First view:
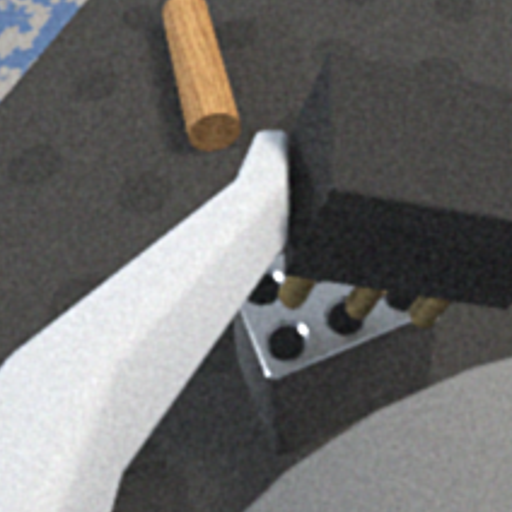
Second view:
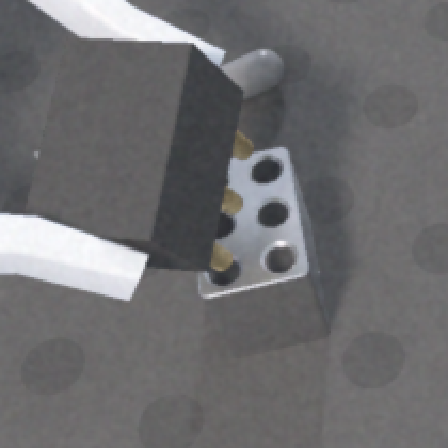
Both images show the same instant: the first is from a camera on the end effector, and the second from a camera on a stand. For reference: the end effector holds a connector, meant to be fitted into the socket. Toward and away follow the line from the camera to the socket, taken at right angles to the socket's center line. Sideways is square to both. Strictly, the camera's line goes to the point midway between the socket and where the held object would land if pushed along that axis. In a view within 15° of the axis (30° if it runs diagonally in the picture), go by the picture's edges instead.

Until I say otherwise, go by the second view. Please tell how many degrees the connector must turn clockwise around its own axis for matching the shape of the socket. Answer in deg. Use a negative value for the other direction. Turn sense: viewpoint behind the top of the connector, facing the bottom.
-23
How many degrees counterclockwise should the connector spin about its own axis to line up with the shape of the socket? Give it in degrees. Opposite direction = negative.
23
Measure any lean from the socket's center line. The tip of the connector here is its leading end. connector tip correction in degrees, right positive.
-15
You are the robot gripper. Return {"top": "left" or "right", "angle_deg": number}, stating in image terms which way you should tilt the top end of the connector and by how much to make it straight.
{"top": "right", "angle_deg": 15}
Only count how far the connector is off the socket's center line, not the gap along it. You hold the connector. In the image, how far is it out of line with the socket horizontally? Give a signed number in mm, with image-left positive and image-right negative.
+6.2 mm
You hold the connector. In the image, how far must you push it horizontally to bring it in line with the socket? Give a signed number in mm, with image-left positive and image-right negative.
-6.2 mm
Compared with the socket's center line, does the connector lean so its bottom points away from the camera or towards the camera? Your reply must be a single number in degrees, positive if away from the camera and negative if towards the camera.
11
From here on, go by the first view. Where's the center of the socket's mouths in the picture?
(332, 289)
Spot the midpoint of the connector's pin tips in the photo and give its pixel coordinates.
(356, 273)
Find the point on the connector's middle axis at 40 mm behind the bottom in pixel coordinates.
(443, 145)
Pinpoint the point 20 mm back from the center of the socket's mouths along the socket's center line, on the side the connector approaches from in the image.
(332, 223)
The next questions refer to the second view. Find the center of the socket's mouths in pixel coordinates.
(245, 218)
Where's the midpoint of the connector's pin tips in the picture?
(206, 202)
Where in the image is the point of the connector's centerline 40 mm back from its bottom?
(112, 138)
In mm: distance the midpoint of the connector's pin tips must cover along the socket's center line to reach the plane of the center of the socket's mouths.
11.7 mm
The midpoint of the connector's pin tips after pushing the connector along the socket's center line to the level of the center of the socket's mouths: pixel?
(219, 231)
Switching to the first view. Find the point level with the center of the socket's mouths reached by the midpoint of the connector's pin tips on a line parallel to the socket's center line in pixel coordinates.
(355, 311)
